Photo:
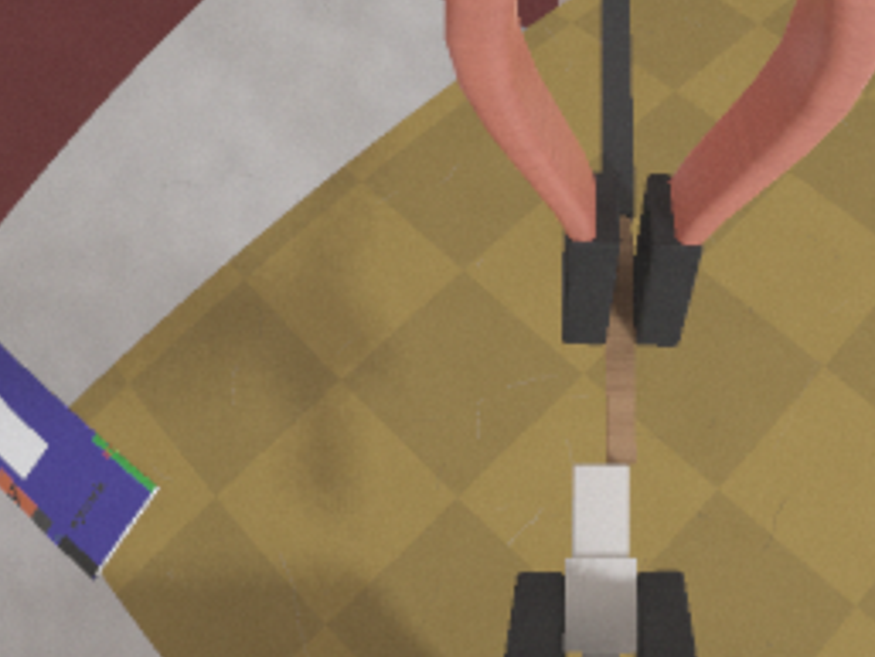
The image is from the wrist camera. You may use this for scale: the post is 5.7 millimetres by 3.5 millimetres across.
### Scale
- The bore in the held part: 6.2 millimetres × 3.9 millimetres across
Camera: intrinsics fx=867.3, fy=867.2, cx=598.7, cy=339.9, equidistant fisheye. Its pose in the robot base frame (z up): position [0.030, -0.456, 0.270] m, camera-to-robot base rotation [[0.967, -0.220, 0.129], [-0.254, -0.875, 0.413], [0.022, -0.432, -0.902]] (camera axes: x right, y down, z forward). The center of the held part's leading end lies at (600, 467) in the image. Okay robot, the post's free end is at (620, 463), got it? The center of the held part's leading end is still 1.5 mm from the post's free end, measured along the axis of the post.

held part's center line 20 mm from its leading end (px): (600, 570)
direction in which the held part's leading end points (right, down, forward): [0.00, -0.96, 0.28]
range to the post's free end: 17.2 cm
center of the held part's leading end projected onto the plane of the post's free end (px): (600, 459)
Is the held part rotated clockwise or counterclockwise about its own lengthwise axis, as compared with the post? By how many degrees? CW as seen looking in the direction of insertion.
Unclear from this view: somewhere between 5° clockwise and 25° counterclockwise. I'd look again from closer, or from another side.
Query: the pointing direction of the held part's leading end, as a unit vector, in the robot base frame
[0.25, 0.95, 0.17]
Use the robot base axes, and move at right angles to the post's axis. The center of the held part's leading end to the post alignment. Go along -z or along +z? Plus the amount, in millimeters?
Can't tell exactly from this view: somewhere between 13.0 mm -z and 2.0 mm +z. A closer look or another angle would help.
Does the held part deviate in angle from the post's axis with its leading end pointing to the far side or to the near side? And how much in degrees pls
3° to the near side
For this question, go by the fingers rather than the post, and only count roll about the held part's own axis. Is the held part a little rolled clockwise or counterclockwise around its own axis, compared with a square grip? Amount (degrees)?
Can't tell exactly from this view: somewhere between 14° clockwise and 16° counterclockwise. A closer look or another angle would help.
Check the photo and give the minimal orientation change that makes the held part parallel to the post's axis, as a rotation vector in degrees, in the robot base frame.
[-3, 1, 0]
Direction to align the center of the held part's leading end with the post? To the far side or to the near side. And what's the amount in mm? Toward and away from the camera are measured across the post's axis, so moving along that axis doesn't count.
Can't tell exactly from this view: somewhere between 9.0 mm to the near side and 7.0 mm to the far side. A closer look or another angle would help.
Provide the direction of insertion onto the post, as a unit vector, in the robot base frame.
[0.25, 0.96, 0.11]
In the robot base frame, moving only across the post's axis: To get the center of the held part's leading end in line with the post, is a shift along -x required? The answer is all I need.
no
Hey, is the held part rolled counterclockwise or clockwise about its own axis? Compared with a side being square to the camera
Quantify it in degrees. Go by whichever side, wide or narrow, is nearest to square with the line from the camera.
Unclear from this view: somewhere between 6° clockwise and 24° counterclockwise. I'd look again from closer, or from another side.
